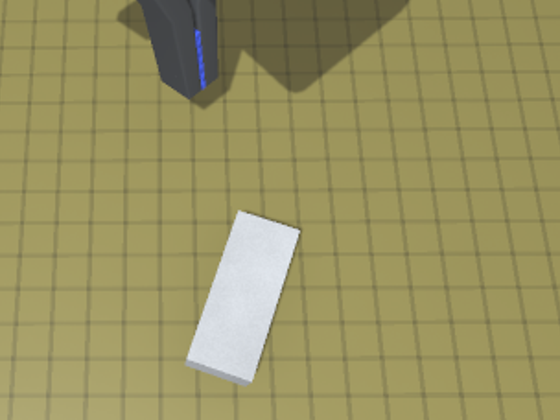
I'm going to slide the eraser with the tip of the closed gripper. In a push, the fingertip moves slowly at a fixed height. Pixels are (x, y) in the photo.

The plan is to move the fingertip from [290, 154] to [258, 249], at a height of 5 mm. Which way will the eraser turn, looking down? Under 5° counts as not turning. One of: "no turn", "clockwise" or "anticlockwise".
no turn
